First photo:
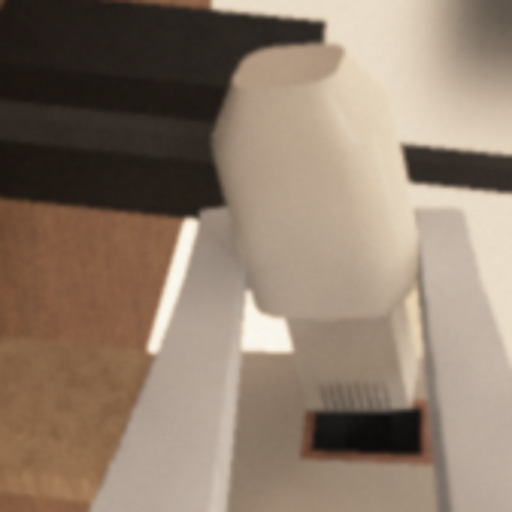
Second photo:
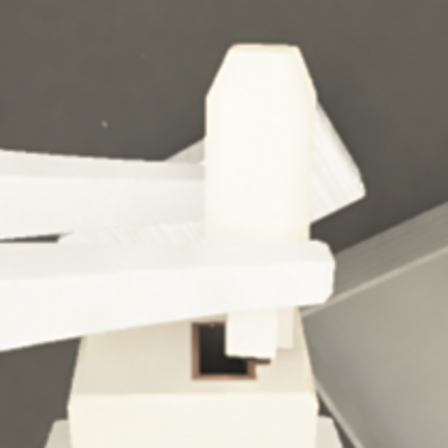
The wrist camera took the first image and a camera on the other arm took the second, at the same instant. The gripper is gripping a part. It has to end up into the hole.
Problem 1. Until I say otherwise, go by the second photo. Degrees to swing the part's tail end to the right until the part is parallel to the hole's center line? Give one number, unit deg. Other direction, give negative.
0
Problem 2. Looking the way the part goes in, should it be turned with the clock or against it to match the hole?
Against it
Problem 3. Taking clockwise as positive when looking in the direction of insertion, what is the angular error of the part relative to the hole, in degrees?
8°
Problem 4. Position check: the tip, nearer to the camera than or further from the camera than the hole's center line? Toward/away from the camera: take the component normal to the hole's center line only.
further
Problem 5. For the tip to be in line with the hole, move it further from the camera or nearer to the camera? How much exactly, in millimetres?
nearer, 1.0 mm
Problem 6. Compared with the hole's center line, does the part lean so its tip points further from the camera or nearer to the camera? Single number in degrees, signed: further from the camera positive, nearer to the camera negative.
-11
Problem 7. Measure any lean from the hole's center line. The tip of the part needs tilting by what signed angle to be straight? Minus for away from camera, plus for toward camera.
-11°
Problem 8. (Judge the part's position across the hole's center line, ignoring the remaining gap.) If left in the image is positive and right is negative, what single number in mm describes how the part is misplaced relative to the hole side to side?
-4.4 mm
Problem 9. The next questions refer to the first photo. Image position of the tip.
(364, 389)
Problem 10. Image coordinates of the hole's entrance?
(368, 429)
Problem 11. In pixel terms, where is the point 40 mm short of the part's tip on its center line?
(291, 73)
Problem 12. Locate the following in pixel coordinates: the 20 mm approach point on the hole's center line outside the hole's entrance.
(370, 278)
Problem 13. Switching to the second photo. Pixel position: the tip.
(253, 339)
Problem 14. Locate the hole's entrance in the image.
(222, 349)
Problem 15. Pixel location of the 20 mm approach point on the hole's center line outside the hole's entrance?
(224, 226)
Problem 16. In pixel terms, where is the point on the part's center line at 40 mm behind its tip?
(264, 56)
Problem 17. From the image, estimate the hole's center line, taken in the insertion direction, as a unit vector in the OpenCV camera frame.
[-0.01, 0.89, 0.46]
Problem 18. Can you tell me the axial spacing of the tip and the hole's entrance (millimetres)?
1.3 mm
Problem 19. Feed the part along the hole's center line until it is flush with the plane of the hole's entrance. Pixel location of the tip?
(253, 346)
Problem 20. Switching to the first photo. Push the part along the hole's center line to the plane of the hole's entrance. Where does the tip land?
(364, 398)
